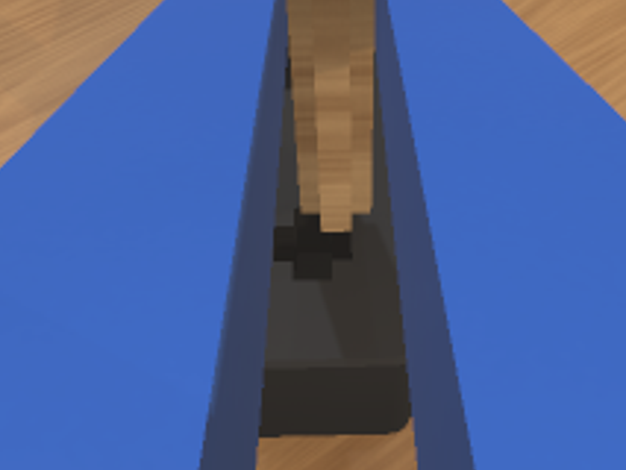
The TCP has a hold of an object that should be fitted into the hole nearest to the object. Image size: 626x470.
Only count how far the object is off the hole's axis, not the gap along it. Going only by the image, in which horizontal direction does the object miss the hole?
Rightward

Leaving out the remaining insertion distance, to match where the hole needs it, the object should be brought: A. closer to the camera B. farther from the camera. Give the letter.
A
